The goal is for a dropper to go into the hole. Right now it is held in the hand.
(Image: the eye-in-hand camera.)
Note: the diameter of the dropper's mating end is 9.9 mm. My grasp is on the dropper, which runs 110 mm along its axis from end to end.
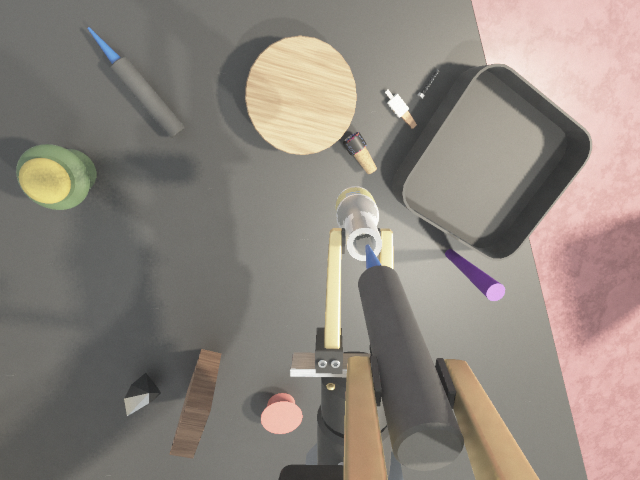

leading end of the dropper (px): (367, 246)
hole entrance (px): (364, 244)
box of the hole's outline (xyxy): [352, 233, 376, 255]
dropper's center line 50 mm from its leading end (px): (385, 305)
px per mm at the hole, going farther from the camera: 1.8
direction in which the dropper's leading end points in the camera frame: [-0.03, -0.44, 0.90]
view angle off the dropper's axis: 28°
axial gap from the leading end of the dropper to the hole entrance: 7.1 mm
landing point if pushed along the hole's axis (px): (366, 241)
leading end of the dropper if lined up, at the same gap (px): (365, 249)
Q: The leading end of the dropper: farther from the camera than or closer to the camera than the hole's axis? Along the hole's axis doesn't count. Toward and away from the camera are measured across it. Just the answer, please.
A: closer
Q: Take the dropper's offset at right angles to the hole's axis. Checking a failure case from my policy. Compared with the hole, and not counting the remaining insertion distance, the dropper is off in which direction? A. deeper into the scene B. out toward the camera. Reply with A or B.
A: B
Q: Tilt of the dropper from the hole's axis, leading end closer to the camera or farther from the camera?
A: closer
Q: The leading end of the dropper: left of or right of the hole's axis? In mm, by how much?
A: right, 1.3 mm
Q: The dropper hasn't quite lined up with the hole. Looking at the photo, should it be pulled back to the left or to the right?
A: It should be pulled back to the left.
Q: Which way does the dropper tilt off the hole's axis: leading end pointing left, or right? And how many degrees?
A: left, 1°
